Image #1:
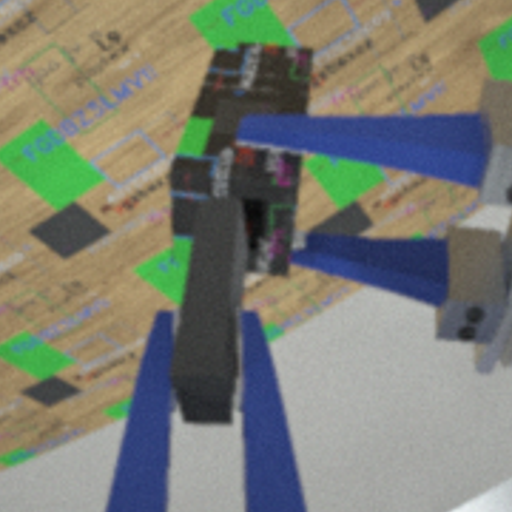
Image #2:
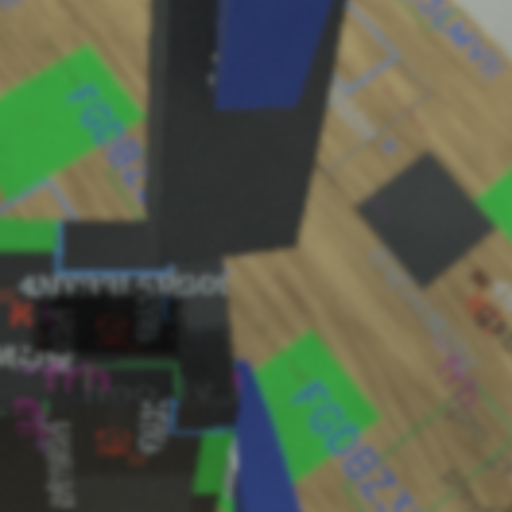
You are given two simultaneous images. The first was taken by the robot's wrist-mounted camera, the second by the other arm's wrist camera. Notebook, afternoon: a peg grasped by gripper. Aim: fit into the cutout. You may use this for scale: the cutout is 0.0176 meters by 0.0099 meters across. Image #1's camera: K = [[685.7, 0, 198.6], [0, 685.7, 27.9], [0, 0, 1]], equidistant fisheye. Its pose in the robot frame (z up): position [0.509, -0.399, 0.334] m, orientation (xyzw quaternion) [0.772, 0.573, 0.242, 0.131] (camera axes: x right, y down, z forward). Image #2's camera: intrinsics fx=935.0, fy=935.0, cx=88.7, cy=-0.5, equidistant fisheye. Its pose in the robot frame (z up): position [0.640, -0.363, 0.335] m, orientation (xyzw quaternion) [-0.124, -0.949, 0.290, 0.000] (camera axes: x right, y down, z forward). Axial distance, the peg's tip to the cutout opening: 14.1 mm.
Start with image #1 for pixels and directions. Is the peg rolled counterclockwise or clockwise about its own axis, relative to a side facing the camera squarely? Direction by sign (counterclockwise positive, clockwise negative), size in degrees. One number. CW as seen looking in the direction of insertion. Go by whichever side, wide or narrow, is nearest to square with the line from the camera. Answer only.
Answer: 12
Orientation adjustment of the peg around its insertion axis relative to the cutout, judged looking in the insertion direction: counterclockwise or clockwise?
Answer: clockwise
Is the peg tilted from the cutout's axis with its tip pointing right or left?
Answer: left
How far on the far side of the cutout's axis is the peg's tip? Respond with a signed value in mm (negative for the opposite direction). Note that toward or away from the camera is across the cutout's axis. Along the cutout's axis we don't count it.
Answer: -12.6
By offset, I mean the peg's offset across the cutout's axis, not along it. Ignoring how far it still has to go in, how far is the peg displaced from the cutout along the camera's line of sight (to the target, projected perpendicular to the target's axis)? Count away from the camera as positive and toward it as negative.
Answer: -12.6 mm
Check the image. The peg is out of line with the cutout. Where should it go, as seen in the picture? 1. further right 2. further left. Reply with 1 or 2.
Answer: 1
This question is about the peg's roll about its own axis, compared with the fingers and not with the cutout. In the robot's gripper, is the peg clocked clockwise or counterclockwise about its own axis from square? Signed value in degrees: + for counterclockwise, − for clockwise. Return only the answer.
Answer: 8
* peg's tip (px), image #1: x=224, y=224
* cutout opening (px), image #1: x=241, y=226
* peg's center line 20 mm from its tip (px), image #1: x=216, y=290
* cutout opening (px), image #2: x=108, y=318
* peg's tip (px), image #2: x=219, y=228
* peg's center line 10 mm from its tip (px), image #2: x=226, y=171
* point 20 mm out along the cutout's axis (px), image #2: x=108, y=208
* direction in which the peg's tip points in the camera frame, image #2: [0.02, 0.79, 0.61]
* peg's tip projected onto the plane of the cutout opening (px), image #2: x=210, y=303
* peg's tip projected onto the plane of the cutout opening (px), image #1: x=233, y=185
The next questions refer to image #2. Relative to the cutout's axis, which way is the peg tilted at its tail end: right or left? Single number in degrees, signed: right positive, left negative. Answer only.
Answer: 0
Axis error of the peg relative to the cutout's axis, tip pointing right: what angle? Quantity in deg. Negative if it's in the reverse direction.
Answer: 0
